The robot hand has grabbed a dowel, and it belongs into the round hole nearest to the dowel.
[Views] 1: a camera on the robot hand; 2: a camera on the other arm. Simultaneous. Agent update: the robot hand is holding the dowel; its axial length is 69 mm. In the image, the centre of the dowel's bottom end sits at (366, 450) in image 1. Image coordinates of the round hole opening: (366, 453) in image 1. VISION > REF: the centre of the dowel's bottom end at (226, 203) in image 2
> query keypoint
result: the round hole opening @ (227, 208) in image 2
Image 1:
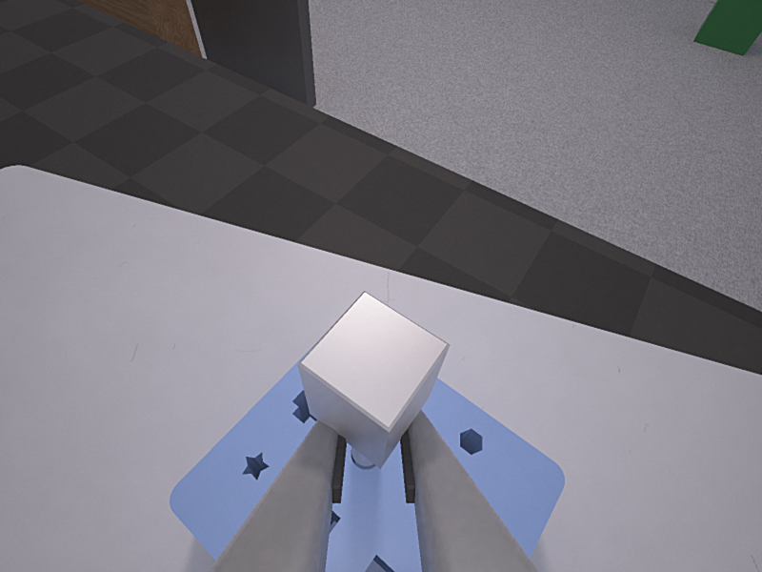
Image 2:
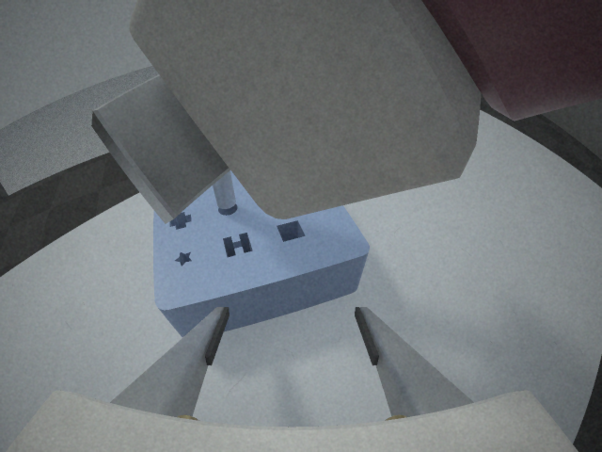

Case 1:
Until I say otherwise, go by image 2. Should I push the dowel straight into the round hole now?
Yes. It's lined up and straight, so slide it straight in.
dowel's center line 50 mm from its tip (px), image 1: (371, 391)
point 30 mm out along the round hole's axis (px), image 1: (368, 424)
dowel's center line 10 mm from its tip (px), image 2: (223, 187)
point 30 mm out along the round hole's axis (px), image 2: (217, 157)
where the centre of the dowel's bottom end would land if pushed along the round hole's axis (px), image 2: (227, 208)
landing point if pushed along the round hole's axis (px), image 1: (366, 453)
